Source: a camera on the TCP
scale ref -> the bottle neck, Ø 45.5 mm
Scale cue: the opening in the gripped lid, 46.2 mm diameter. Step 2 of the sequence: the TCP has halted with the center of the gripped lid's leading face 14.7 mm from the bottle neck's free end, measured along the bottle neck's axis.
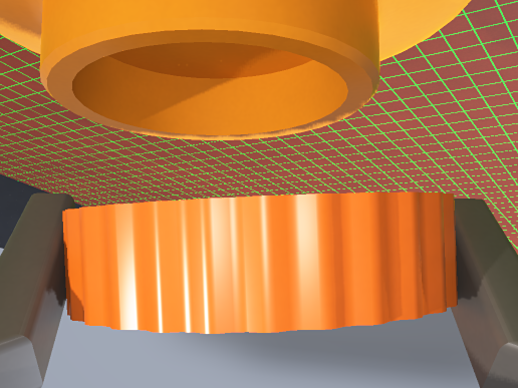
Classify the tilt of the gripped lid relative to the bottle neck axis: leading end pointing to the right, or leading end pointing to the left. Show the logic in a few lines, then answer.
Leading end at (255, 204)
10 mm back along its center line: (258, 277)
If it were straight, that would be at (254, 278)
The difference has a component of 3.8 px to the right
At about 7.39 px/mm, that's 3.8 / 7.39 = 0.5 mm
Its tail end leans asin(0.5 / 10) = 3° that way, so its leading end points to the left
Answer: Left
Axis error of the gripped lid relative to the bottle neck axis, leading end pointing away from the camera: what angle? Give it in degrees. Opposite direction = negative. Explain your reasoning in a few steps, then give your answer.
If it were straight, the gripped lid would be seen about 80° from end-on
It's seen about 88° from end-on
Its tail end leans 88 - 80 = 8° further from the camera, so its leading end points nearer to the camera
Answer: -8
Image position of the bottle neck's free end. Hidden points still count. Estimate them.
(210, 98)
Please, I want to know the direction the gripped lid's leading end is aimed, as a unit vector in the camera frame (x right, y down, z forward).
[-0.04, -1.00, -0.02]
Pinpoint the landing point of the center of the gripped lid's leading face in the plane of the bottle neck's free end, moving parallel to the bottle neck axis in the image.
(256, 100)
